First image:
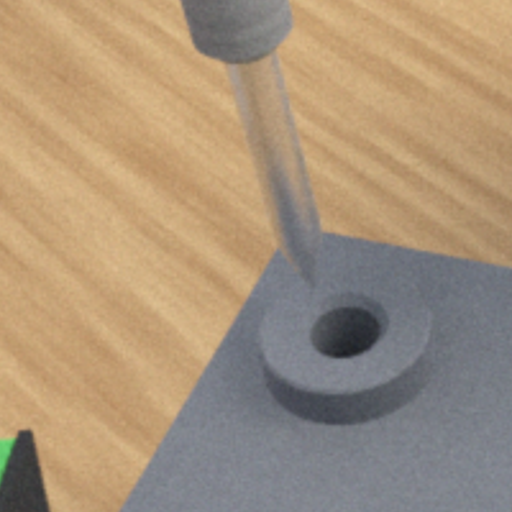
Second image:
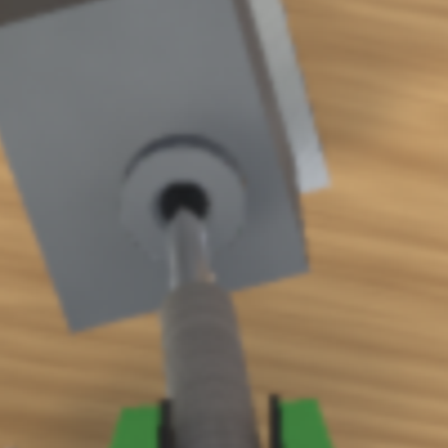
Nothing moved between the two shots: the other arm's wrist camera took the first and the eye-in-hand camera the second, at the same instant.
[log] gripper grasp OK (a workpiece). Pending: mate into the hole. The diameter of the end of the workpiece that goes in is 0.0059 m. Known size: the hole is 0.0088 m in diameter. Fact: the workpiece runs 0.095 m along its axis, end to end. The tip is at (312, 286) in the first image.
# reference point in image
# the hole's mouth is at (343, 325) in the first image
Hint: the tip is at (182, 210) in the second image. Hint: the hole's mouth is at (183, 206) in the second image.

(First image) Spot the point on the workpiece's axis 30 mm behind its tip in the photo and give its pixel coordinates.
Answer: (257, 83)

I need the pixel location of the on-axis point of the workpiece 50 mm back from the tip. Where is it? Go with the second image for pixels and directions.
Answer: (203, 358)

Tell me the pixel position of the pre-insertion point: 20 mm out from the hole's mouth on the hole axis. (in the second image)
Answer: (181, 257)

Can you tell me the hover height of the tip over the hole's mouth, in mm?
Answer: 10.3 mm

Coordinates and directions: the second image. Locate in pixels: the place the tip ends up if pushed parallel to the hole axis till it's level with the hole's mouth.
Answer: (183, 185)

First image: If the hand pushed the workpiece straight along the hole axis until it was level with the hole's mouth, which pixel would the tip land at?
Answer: (323, 345)

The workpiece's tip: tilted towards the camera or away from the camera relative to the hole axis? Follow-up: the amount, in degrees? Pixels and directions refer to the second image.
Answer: 0 degrees

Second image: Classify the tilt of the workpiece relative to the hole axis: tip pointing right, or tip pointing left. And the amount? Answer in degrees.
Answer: left, 4 degrees

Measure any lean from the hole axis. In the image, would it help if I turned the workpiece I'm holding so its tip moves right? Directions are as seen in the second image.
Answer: Yes

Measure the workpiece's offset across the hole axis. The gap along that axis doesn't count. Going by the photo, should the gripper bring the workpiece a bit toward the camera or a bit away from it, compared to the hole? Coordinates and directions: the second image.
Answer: A bit away from the camera, 3.9 mm.
